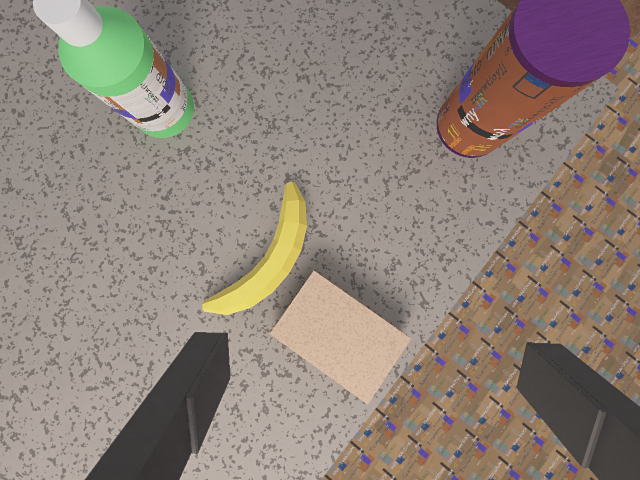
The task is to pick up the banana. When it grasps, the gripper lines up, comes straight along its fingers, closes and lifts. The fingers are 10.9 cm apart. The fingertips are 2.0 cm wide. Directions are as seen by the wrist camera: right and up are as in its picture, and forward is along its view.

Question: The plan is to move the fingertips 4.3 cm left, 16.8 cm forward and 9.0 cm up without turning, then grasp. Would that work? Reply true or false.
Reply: true

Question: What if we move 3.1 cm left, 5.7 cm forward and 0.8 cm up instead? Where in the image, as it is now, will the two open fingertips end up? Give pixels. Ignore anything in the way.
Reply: (203, 303) and (398, 309)

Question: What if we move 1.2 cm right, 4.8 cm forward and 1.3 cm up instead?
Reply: (278, 298) and (483, 304)

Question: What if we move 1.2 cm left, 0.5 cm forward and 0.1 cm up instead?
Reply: (202, 347) and (480, 356)

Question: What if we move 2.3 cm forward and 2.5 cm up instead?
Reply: (244, 281) and (487, 288)

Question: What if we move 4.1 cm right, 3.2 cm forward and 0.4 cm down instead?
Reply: (334, 338) and (563, 345)

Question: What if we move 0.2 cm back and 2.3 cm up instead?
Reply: (228, 294) and (524, 303)

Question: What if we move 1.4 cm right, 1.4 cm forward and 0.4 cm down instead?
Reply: (272, 351) and (530, 360)
